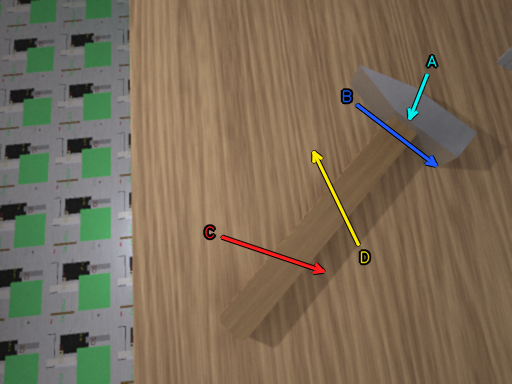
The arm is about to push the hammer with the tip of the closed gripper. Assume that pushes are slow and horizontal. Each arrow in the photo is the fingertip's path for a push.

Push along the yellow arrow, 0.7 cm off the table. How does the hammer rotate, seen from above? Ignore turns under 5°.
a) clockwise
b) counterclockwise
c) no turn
a
